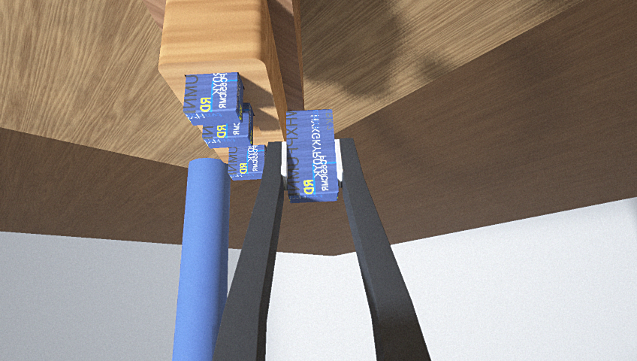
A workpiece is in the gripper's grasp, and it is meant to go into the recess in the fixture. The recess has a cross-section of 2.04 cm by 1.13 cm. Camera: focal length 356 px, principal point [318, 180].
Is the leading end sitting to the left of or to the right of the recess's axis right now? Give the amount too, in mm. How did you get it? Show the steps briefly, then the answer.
Leading end at [309, 115], recess at [240, 132]
Gap along the axis ≈ 6.3 mm
Pushed straight in, it lands at [308, 103]
Its miss has a component of 68.6 px to the right
Scale that way ≈ 2.14 px/mm
Offset = 68.6 / 2.14 = 32.1 mm
So: 32.1 mm right
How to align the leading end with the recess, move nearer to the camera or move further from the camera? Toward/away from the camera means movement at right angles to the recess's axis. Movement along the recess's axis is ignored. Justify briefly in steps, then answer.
Leading end at [309, 115], recess at [240, 132]
Gap along the axis ≈ 6.3 mm
Pushed straight in, it lands at [308, 103]
Its miss has a component of 30.1 px nearer to the camera
Scale that way ≈ 1.07 px/mm
Offset = 30.1 / 1.07 = 28.1 mm
So: Further
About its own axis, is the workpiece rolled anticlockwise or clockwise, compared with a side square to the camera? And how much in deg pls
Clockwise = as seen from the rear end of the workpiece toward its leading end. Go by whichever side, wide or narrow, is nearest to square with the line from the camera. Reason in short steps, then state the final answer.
Across its leading end, its midline runs from [288, 116] to [330, 114]
Square to the camera, that would run from [288, 116] to [330, 114]
So it's rolled about 0°
So: 0 degrees
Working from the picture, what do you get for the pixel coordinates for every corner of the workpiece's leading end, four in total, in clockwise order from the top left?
[287, 111], [330, 108], [330, 120], [289, 122]
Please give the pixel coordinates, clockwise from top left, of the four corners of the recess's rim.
[216, 128], [258, 125], [262, 136], [222, 138]
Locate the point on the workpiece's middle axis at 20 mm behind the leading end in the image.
[311, 157]
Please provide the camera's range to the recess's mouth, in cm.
18.5 cm
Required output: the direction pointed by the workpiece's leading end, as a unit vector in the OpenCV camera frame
[-0.05, -0.93, 0.37]
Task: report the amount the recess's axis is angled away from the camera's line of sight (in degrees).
63
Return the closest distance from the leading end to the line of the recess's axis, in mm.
42.7
